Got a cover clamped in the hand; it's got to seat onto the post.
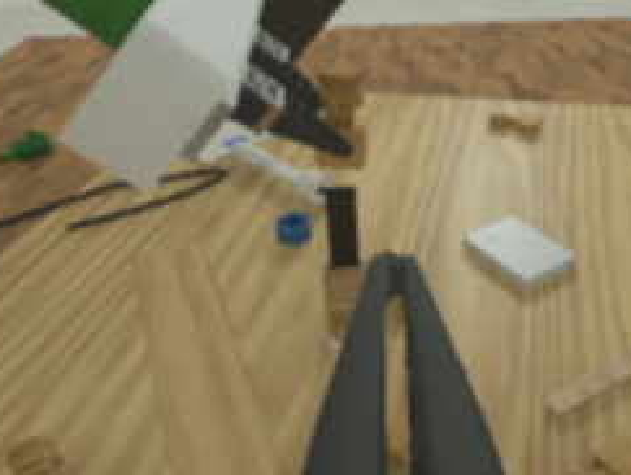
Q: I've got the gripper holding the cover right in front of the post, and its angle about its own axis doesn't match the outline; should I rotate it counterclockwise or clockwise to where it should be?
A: Rotate it 16.0° counterclockwise.
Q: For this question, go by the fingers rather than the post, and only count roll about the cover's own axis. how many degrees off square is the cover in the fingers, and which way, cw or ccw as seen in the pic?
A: 16.0° cw
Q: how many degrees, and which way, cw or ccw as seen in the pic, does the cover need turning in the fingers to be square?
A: 16.0° ccw
